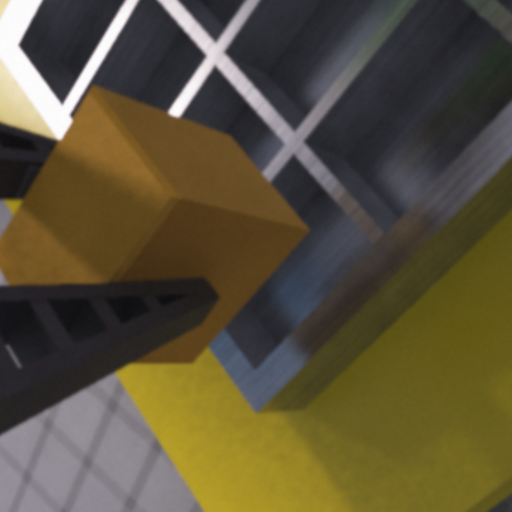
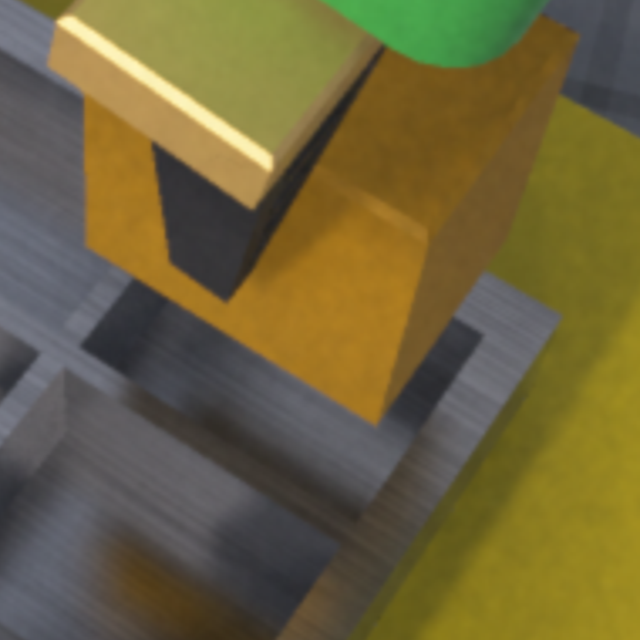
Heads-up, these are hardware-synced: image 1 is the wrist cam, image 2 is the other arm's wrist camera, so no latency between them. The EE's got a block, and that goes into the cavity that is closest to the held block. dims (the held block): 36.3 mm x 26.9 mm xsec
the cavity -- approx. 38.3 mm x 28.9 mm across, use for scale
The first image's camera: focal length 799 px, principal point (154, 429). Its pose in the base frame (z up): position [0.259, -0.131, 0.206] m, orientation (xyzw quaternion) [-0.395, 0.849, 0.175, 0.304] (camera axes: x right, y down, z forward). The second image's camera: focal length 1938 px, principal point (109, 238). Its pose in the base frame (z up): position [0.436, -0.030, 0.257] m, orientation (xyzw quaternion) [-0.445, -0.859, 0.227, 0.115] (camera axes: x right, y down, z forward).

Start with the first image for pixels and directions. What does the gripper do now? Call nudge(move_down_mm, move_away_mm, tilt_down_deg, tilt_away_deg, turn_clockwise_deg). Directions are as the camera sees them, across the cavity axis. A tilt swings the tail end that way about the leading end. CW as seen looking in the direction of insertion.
nudge(0.1, 0.1, 0, 0, 0)
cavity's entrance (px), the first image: (273, 264)
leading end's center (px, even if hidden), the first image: (213, 253)
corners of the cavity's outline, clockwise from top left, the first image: (293, 153), (374, 245), (255, 370), (189, 281)
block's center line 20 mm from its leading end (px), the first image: (148, 242)
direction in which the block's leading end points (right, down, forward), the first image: [0.65, -0.06, 0.75]
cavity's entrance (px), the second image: (281, 341)
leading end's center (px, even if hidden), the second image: (296, 246)
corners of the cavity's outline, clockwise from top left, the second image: (215, 175), (485, 335), (355, 524), (78, 347)
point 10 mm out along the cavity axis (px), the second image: (288, 301)
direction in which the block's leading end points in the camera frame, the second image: [0.00, 0.49, 0.87]
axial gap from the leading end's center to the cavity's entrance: 22.6 mm
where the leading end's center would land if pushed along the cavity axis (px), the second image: (281, 340)
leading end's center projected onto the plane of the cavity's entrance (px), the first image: (274, 264)
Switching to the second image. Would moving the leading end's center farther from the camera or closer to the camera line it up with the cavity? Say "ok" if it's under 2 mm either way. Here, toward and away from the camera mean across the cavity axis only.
ok
